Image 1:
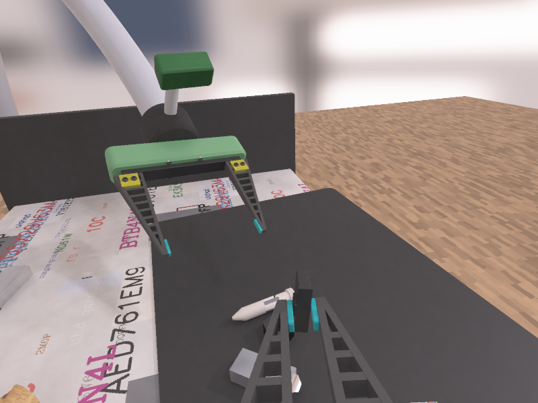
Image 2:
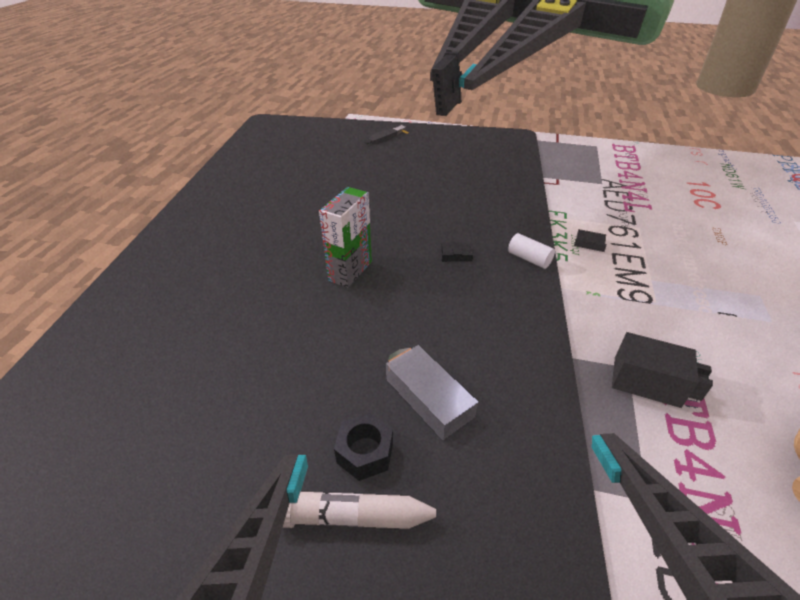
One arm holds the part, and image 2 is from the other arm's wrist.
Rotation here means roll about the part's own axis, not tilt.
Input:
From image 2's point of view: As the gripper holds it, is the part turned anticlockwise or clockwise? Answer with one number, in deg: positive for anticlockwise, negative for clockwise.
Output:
8
